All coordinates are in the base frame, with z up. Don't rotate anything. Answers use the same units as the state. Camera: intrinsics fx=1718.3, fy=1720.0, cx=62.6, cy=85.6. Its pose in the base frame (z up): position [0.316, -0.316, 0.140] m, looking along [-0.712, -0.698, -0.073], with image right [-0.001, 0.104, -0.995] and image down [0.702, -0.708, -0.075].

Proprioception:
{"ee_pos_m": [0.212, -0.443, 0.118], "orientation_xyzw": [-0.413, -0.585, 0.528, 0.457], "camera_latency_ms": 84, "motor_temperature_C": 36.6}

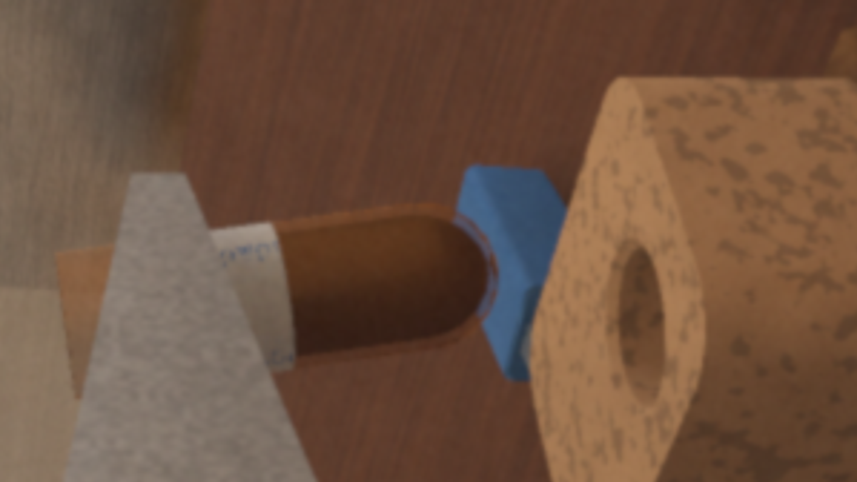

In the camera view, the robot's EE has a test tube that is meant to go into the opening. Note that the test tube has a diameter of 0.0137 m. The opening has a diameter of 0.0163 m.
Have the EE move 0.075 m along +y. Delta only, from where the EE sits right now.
[0.000, 0.075, 0.000]
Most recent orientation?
[-0.413, -0.585, 0.528, 0.457]
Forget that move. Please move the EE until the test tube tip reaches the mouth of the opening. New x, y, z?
[0.207, -0.456, 0.099]
